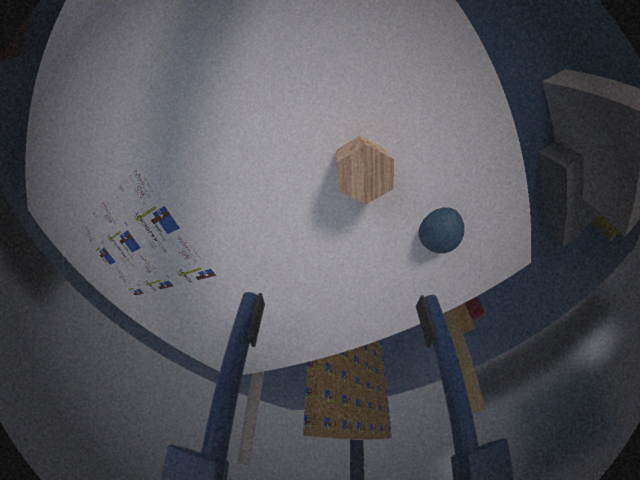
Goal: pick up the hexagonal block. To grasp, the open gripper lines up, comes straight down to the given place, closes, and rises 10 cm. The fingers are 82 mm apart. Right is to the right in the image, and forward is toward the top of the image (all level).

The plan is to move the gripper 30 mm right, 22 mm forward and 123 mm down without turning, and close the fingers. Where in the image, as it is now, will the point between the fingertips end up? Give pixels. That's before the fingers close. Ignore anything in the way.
[370, 174]

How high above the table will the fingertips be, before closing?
42 mm

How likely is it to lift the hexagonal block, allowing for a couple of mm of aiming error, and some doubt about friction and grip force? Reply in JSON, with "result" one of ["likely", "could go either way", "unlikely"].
{"result": "could go either way"}

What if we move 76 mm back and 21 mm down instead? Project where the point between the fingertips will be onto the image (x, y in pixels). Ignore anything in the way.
[335, 337]

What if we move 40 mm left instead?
[266, 299]

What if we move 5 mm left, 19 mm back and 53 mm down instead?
[331, 260]

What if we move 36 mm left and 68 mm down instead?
[289, 226]

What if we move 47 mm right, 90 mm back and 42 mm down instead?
[383, 324]

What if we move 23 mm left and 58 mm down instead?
[306, 235]

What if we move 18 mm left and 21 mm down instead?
[309, 272]

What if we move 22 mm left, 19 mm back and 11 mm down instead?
[303, 306]
